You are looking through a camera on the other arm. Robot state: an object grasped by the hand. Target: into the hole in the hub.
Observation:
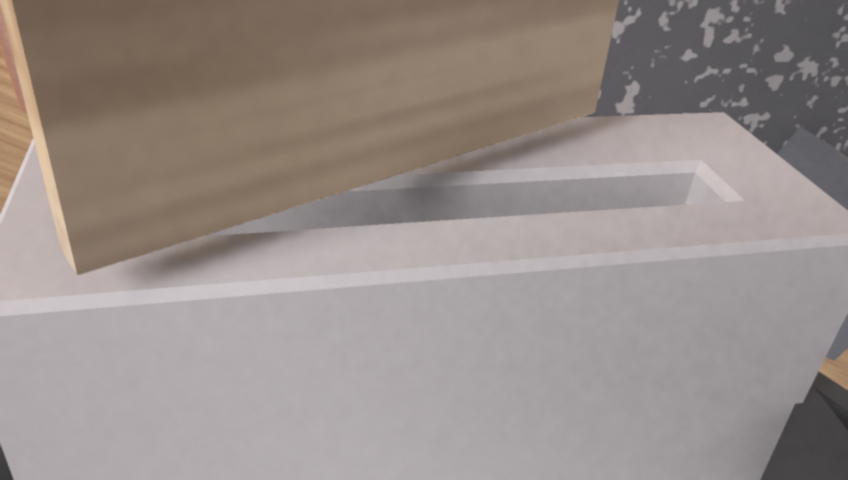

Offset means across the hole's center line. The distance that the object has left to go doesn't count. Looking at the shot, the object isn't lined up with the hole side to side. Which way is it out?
Left
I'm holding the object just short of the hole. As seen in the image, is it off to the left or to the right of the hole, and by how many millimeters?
To the left, 4.6 mm
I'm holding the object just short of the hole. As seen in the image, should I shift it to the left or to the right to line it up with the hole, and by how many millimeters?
To the right, 4.6 mm
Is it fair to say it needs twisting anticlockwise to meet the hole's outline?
No
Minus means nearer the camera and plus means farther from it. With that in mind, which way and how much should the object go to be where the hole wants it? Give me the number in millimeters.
+1.0 mm
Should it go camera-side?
No.
